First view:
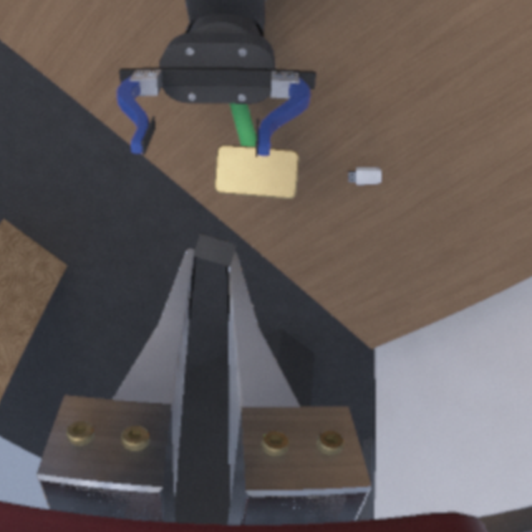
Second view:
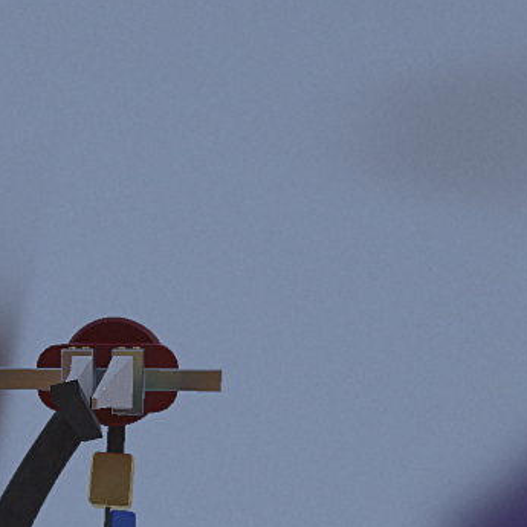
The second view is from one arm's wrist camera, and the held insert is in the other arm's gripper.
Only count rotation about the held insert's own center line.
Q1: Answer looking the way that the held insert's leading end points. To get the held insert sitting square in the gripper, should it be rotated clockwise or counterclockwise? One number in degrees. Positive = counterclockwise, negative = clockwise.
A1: 14.1
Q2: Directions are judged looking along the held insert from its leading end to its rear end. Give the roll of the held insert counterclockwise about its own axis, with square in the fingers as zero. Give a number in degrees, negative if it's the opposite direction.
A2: 14.1
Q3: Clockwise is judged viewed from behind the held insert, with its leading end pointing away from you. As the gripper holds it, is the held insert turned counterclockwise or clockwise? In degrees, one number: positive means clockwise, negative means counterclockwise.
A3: 14.1
